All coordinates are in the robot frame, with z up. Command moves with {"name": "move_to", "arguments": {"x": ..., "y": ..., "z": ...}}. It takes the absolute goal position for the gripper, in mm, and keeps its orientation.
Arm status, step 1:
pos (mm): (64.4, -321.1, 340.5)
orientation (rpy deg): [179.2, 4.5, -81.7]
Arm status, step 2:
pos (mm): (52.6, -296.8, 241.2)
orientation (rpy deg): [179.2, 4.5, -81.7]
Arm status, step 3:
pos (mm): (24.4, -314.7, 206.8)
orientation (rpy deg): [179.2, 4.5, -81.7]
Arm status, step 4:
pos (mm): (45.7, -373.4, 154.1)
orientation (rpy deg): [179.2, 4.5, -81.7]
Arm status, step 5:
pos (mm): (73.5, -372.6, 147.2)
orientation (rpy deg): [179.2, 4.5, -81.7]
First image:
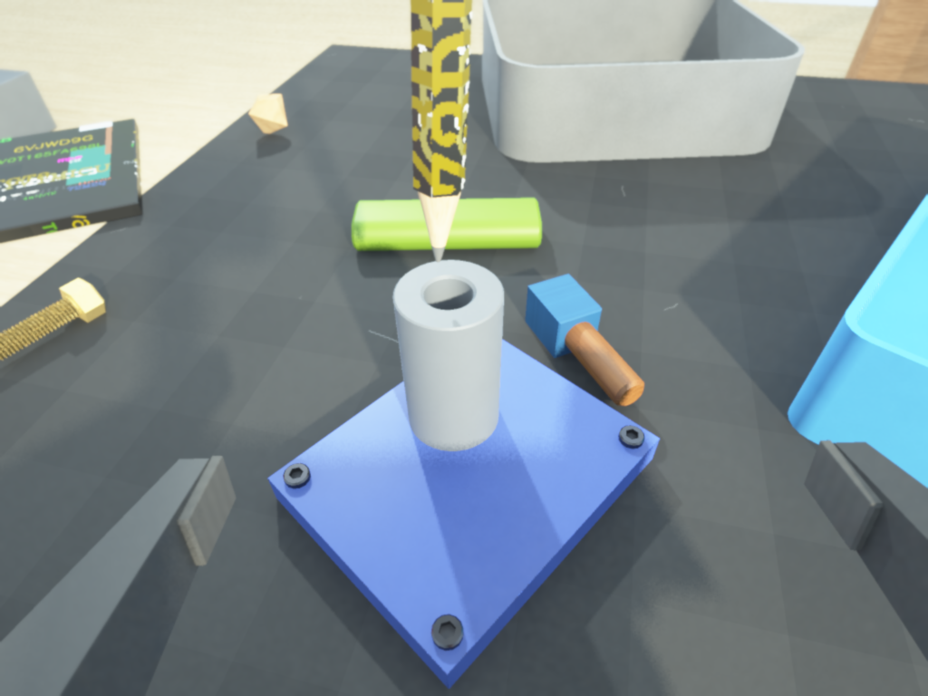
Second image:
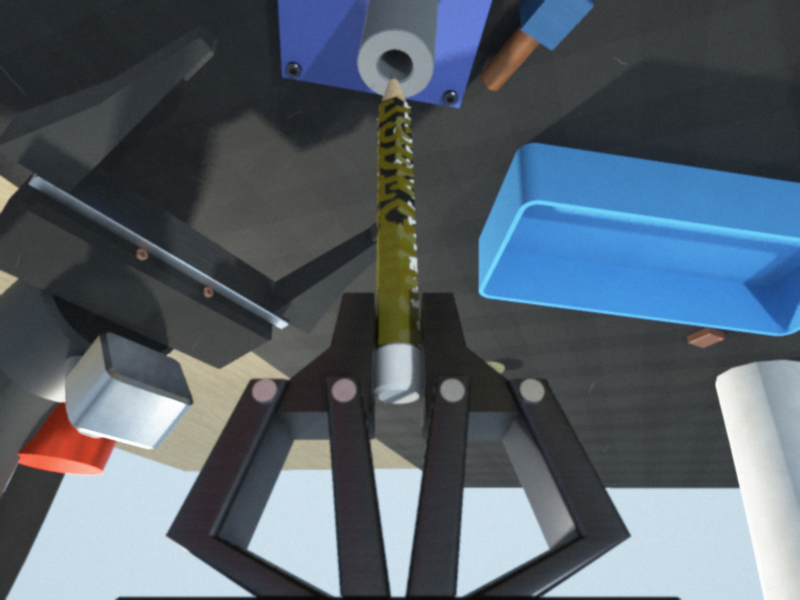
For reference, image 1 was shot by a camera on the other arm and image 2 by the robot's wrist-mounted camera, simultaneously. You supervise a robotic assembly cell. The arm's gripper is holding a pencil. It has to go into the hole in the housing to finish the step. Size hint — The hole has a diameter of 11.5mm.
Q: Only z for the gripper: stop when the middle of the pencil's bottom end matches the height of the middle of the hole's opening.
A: {"name": "move_to", "arguments": {"x": 73.5, "y": -372.6, "z": 139.6}}
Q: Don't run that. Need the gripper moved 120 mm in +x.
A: {"name": "move_to", "arguments": {"x": 193.5, "y": -372.6, "z": 147.2}}
